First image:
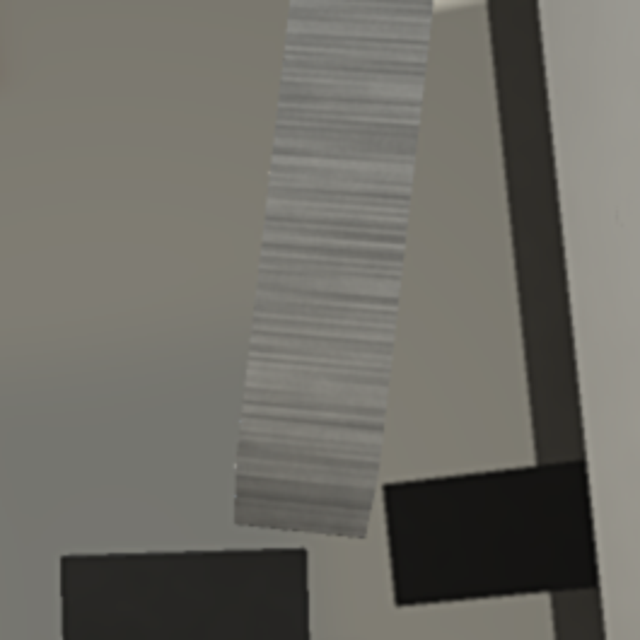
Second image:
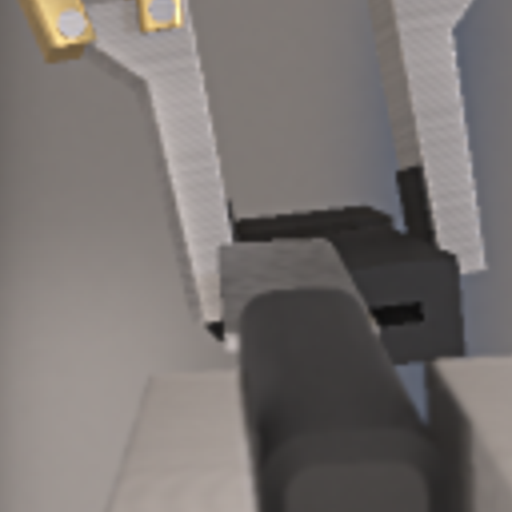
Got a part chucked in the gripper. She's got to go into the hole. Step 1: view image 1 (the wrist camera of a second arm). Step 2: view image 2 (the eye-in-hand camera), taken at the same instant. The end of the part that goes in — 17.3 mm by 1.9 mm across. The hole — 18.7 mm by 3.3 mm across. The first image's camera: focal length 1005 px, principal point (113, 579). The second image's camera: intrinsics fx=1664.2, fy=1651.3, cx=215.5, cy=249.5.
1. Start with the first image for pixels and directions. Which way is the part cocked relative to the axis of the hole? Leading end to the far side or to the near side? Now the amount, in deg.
1 deg to the near side
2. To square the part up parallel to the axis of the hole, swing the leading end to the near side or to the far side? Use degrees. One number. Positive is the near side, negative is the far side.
-1
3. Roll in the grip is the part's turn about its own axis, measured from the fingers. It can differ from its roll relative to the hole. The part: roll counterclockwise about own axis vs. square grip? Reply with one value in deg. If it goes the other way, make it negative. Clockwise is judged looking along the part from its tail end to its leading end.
0
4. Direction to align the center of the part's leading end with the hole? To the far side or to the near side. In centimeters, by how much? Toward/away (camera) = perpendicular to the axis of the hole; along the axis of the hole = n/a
1.31 cm to the far side
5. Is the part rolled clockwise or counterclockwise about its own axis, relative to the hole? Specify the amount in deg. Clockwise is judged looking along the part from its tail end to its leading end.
2 deg clockwise
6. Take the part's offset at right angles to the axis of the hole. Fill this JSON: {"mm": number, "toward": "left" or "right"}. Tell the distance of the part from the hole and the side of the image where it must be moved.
{"mm": 15.2, "toward": "left"}
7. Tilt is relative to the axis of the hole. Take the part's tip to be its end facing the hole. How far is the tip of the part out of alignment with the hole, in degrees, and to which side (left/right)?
8 degrees, left
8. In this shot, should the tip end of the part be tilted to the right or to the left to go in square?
It should be tilted to the right.
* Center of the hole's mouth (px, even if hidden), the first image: (182, 552)
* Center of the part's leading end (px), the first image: (298, 531)
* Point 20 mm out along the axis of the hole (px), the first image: (177, 408)
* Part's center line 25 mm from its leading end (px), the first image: (322, 330)
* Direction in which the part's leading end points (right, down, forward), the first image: [-0.12, 0.99, 0.00]
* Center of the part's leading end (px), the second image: (272, 244)
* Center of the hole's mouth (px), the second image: (366, 318)
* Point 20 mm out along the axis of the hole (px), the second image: (399, 341)
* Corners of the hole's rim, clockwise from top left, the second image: (307, 315), (422, 301), (423, 321), (309, 336)
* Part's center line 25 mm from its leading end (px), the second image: (280, 270)
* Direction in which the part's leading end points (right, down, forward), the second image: [-0.01, -0.15, 0.99]
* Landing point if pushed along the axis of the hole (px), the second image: (269, 242)
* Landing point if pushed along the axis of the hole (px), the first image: (299, 546)
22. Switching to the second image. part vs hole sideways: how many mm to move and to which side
15.6 mm, right
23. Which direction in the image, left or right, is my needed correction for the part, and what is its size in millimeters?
Right, 15.6 mm
